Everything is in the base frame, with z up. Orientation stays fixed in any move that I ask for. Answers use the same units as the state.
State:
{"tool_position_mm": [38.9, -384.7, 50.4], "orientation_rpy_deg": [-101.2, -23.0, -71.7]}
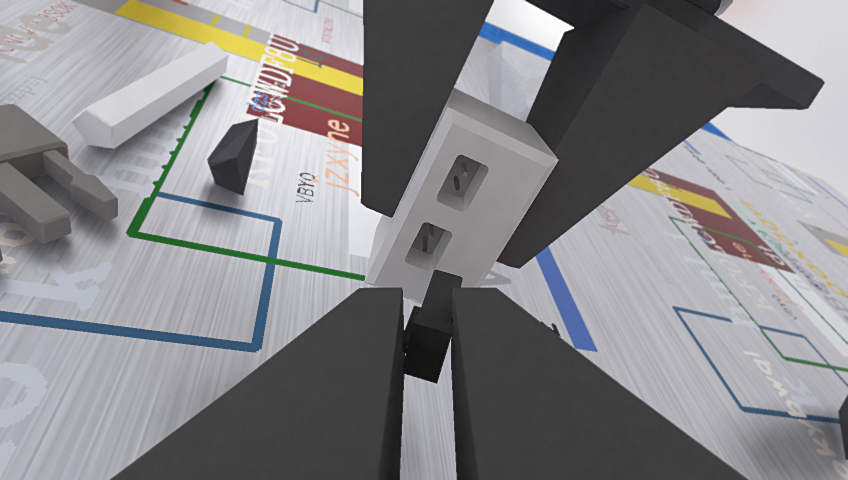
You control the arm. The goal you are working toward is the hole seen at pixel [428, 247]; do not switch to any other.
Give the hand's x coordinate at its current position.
38.9
